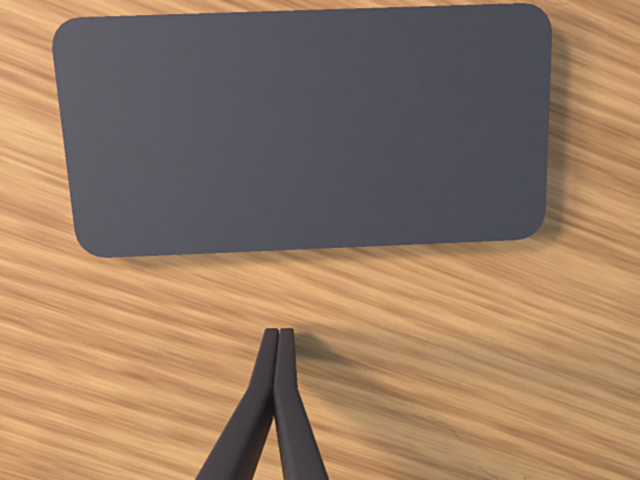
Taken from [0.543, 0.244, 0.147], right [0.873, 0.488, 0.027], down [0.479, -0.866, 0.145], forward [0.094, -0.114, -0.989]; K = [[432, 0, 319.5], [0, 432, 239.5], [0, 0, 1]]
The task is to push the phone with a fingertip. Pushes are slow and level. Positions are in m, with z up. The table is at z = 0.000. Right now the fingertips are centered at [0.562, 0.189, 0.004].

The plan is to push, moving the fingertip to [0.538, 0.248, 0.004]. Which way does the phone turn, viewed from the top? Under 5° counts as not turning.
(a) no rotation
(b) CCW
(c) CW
a
